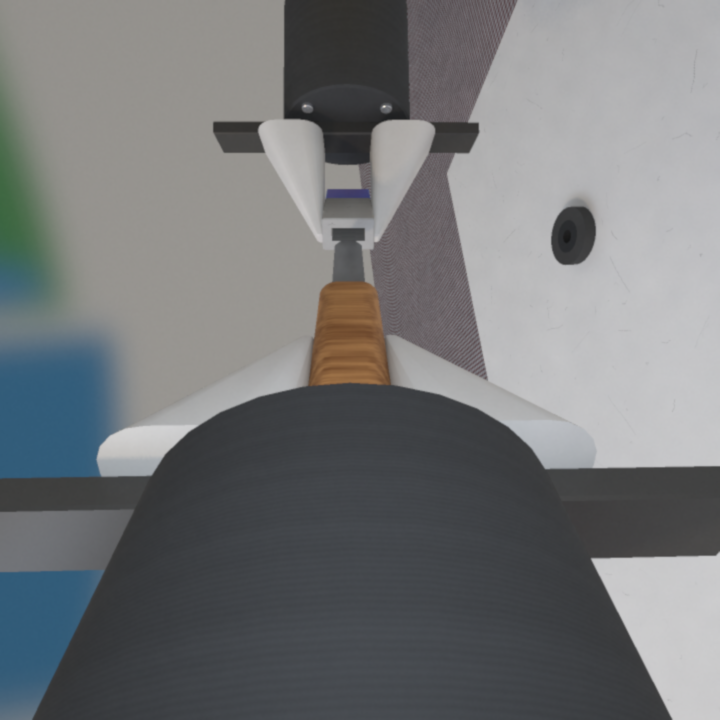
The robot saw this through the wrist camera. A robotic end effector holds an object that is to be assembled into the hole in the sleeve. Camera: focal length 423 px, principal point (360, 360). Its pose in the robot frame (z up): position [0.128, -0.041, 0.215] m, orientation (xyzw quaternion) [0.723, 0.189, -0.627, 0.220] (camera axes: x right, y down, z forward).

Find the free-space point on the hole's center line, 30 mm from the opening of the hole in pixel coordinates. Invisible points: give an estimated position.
(348, 259)
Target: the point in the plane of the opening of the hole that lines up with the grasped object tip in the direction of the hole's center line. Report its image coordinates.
(348, 237)
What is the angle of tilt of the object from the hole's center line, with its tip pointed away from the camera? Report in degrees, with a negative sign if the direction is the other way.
0
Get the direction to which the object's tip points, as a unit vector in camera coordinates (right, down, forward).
[-0.03, -0.55, 0.83]
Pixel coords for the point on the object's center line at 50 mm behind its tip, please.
(348, 291)
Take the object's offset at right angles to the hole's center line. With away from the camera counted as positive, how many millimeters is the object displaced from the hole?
1.3 mm
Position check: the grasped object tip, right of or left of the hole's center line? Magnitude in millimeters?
Left, 0.1 mm
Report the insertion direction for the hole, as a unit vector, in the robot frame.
[-0.99, 0.00, -0.12]
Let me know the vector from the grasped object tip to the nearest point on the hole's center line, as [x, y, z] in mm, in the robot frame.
[0.0, 1.3, -0.1]
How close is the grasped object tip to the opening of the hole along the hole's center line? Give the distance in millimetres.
4.9 mm
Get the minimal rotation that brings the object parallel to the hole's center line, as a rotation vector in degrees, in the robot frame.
[0, 0, 0]
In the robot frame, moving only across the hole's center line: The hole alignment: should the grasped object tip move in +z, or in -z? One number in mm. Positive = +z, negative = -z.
-0.1
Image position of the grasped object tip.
(348, 241)
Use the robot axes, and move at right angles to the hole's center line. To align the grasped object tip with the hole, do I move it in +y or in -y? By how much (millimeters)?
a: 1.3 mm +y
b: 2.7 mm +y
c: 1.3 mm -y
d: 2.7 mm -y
a
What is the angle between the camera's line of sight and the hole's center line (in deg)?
17 degrees
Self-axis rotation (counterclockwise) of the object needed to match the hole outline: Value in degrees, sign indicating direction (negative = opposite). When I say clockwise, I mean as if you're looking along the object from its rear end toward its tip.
0
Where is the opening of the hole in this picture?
(348, 234)
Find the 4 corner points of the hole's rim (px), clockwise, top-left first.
(331, 228), (365, 228), (364, 240), (331, 240)
